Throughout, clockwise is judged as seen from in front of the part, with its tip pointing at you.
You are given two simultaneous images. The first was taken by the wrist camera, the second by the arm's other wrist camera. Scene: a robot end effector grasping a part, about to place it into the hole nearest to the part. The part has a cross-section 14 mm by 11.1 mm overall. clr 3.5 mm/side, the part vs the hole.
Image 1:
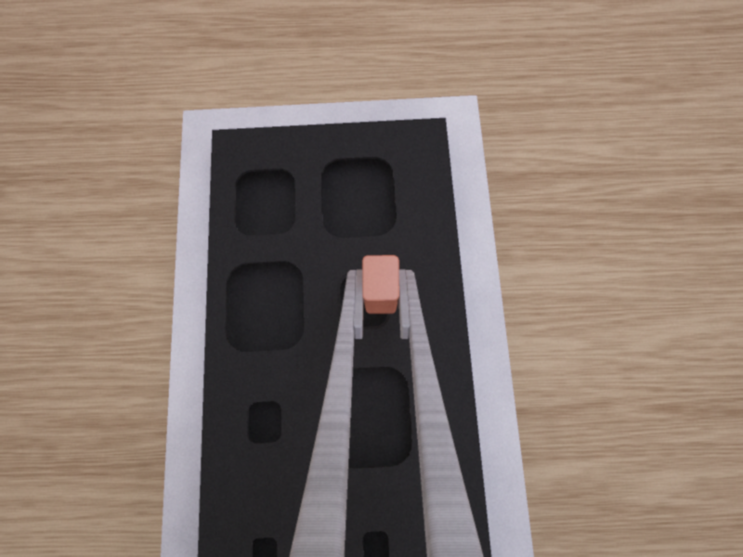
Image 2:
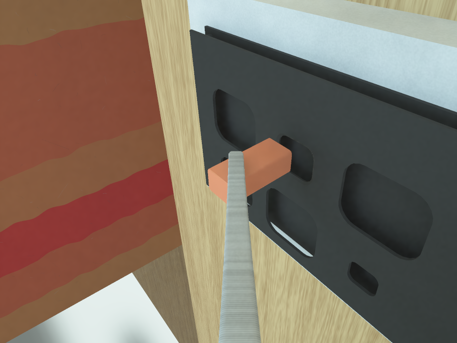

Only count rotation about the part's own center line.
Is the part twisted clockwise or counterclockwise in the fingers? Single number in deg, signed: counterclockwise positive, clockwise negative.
0
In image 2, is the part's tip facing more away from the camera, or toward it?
away
